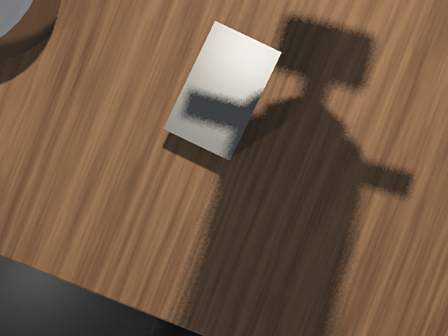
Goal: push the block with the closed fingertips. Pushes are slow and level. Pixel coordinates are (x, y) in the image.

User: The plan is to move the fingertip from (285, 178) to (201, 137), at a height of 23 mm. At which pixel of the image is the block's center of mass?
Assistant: (221, 94)

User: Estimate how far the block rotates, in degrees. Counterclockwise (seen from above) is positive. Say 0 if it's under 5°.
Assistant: -31
